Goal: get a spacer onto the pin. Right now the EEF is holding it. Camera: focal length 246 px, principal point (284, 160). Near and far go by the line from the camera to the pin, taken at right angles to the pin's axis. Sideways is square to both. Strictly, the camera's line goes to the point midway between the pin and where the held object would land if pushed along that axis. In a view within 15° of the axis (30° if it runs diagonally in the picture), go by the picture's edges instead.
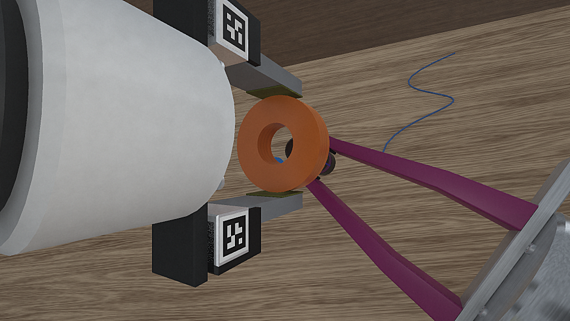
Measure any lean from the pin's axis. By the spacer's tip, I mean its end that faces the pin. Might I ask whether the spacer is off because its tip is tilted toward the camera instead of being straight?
No
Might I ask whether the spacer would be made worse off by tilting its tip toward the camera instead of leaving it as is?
No
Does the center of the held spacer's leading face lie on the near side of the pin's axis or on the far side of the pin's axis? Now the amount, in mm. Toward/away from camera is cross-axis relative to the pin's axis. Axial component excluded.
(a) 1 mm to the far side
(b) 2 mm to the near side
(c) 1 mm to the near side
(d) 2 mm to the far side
d
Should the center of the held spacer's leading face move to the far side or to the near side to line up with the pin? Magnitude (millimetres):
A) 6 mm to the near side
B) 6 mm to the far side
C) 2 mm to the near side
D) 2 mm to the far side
C
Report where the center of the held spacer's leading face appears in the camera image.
(287, 145)
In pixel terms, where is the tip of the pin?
(295, 148)
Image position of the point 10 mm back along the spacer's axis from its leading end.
(279, 144)
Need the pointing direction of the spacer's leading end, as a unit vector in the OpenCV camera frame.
[0.49, 0.01, 0.87]
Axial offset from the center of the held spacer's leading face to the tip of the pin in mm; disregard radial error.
8 mm
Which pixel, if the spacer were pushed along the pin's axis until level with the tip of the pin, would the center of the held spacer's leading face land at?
(292, 148)
